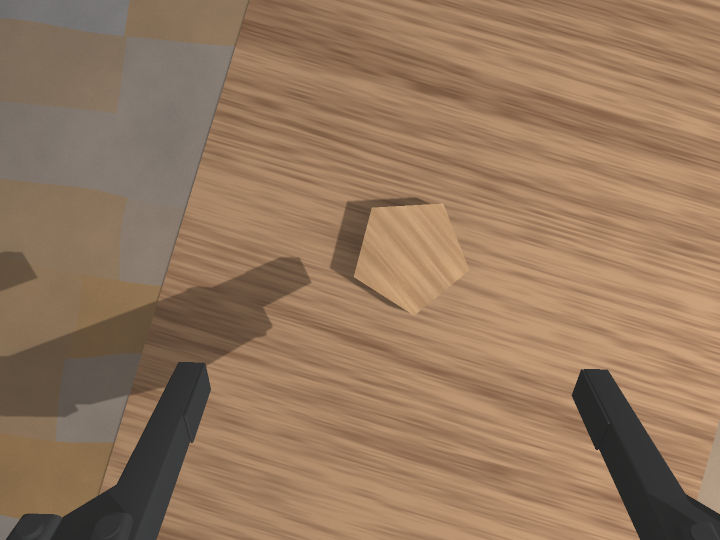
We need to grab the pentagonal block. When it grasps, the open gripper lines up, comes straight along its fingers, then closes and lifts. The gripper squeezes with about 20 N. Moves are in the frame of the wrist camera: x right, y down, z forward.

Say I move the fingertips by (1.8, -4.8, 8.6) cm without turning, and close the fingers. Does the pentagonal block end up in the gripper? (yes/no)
no
